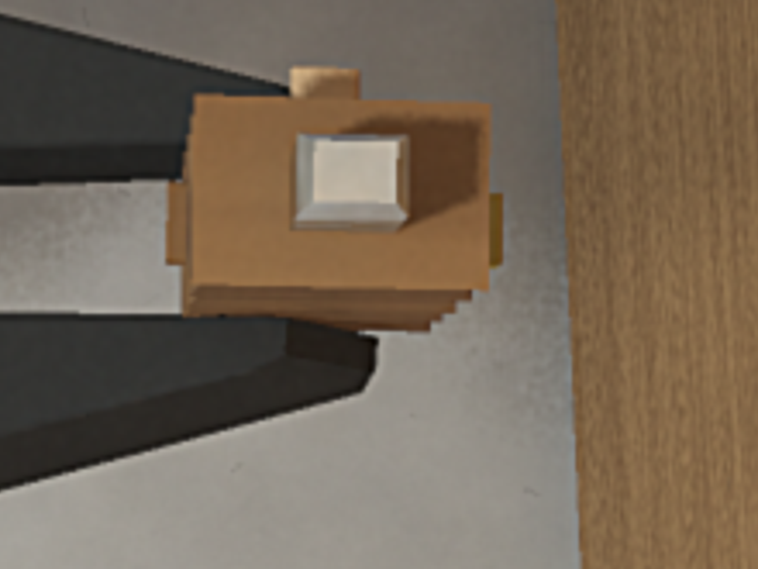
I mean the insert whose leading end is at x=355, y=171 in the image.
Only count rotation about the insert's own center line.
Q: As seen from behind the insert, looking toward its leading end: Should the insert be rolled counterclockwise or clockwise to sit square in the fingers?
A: counterclockwise

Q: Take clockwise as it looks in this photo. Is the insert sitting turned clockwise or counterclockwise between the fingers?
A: counterclockwise

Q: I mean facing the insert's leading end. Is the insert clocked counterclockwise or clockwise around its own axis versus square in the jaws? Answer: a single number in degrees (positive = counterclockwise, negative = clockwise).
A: 4.2
